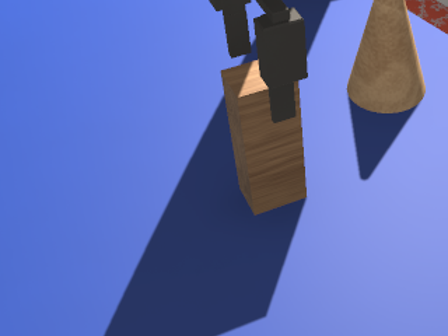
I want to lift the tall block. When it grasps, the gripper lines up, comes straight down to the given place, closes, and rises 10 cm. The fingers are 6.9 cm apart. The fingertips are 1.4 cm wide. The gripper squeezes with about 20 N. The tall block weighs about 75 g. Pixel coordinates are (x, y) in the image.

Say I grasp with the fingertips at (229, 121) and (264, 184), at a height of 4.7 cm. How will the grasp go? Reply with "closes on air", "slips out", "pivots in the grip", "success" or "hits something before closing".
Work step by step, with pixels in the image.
Way in: clear.
The fingers overlap it by 5.7 cm from their tips.
Width at the pads: 2.9 cm
Once gripped, the pads press on it head-on.
Weight: about 75 g
Center of mass: (266, 138), 1.7 cm horizontally from the middle of where it's gripped
The pads can hold that.
Answer: success
